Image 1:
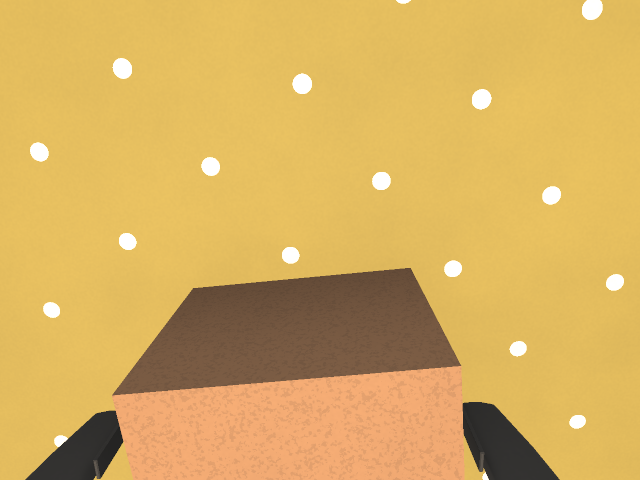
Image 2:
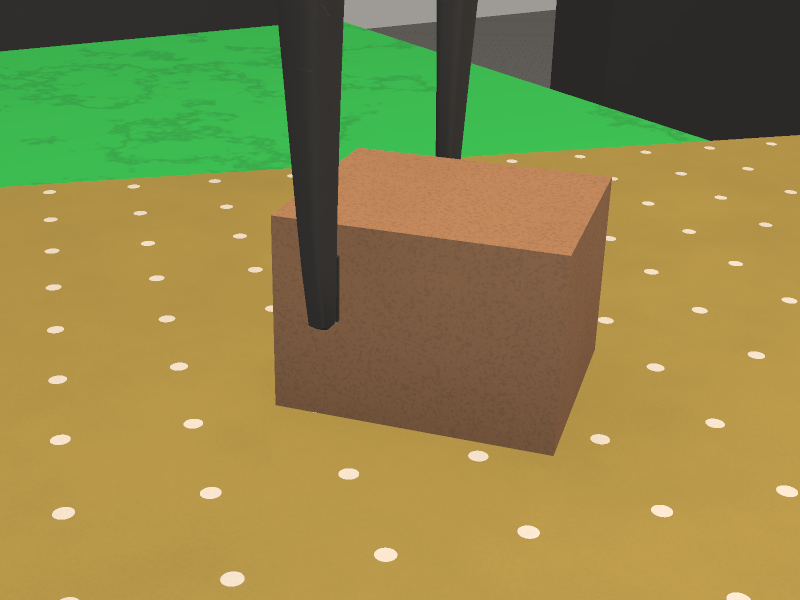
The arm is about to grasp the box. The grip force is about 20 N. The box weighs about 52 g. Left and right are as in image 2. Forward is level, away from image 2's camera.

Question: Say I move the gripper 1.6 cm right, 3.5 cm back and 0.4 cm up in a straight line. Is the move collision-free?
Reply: No.
